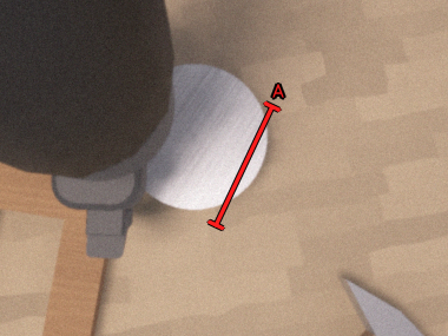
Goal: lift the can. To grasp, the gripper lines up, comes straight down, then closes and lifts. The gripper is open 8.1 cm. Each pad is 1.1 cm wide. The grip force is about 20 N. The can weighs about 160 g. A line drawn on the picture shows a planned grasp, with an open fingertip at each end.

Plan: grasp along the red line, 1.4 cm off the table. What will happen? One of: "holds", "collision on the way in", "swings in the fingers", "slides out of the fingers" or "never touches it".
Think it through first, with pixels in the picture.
Open fingertips: (216, 225) and (272, 106)
Way in: clear.
The fingers overlap it by 2.1 cm from their tips.
They meet a corner or a slope.
That's too steep for friction to hold.
Answer: slides out of the fingers
